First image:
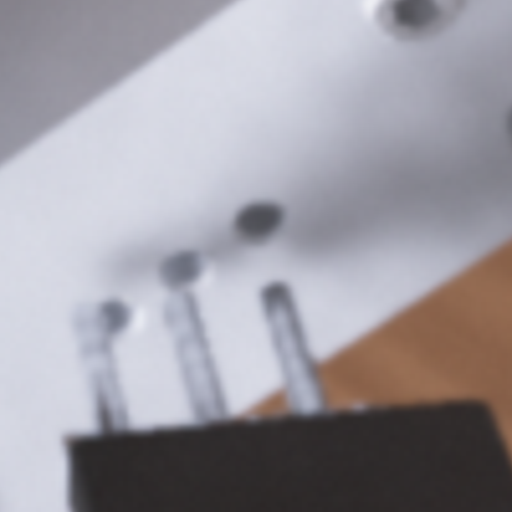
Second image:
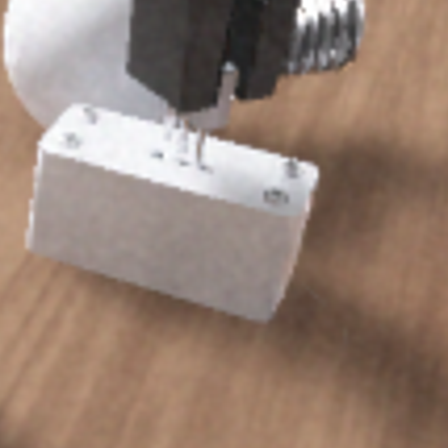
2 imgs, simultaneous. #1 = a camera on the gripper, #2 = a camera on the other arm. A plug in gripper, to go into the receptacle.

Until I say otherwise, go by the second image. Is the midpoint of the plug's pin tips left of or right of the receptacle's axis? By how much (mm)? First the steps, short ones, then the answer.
Tip at [181, 151], receptacle at [182, 161]
Gap along the axis ≈ 2.0 mm
Pushed straight in, it lands at [179, 159]
Its miss has a component of 2.8 px left
Scale that way ≈ 4.94 px/mm
Offset = 2.8 / 4.94 = 0.6 mm
=> left, 0.6 mm
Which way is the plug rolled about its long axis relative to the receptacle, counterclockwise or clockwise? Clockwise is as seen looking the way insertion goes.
clockwise
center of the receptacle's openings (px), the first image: [186, 272]
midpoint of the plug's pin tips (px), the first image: [180, 304]
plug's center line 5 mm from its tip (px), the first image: [202, 383]
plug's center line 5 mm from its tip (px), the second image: [185, 130]
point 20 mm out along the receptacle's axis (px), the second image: [200, 74]
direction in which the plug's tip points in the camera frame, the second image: [-0.04, 0.82, 0.57]
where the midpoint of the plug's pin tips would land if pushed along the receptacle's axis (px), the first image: [172, 274]
